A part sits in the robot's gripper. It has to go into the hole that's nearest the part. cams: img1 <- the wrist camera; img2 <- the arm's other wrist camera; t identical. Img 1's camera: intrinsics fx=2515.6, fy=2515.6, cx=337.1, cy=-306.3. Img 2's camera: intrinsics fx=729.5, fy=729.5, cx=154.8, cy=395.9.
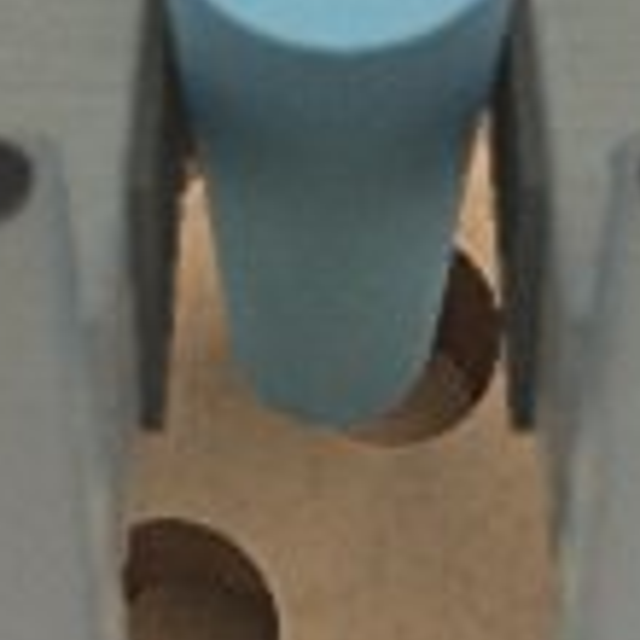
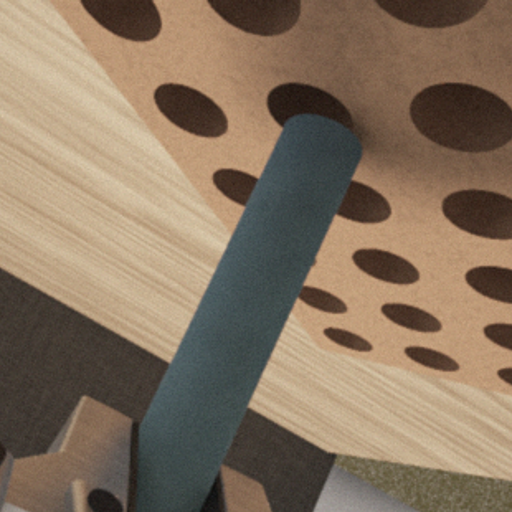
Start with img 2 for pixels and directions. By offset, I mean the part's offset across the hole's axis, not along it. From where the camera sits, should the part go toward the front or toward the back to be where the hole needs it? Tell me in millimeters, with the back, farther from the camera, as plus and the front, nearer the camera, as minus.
-1.5 mm
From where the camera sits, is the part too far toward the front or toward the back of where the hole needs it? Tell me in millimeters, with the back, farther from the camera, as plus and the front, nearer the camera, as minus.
+1.5 mm
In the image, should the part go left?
Yes
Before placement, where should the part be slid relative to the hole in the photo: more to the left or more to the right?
It should be slid more to the left.
